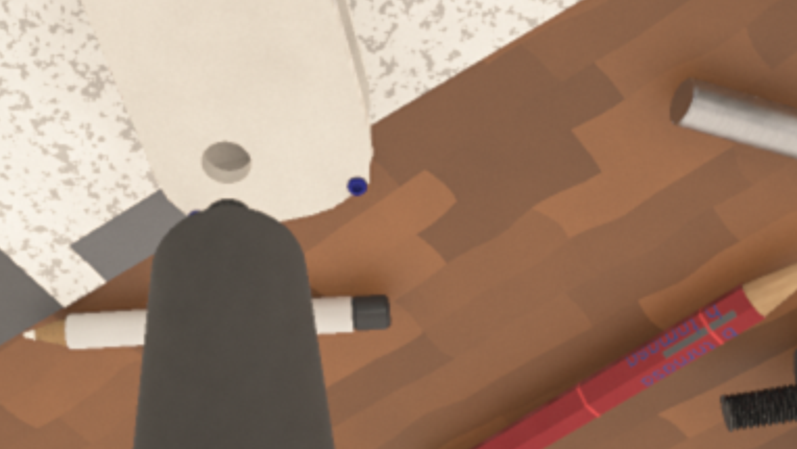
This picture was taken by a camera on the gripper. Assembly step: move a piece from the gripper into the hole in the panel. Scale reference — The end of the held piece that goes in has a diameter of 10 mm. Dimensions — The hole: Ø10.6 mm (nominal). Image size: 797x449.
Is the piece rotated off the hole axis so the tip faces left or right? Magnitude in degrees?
left, 4°
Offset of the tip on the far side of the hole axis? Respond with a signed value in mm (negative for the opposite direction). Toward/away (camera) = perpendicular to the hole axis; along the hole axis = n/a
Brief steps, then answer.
Tip at (227, 220), hole at (226, 162)
Gap along the axis ≈ 23.3 mm
Pushed straight in, it lands at (237, 153)
Its miss has a component of 10.9 px closer to the camera
Scale that way ≈ 4.01 px/mm
Offset = 10.9 / 4.01 = 2.7 mm
Final answer: -2.7
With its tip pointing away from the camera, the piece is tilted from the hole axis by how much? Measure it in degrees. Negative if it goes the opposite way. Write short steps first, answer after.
If it were straight, the piece would be seen about 37° from end-on
It's seen about 27° from end-on
Its rear end leans 37 - 27 = 10° closer to the camera, so its tip points farther from the camera
Final answer: 10
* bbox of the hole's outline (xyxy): [201, 141, 251, 183]
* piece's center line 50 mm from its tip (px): (231, 371)
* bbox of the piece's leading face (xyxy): [202, 197, 252, 242]
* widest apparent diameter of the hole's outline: 51 px
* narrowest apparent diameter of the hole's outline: 42 px
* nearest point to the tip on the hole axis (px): (215, 229)
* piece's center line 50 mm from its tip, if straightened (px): (200, 413)
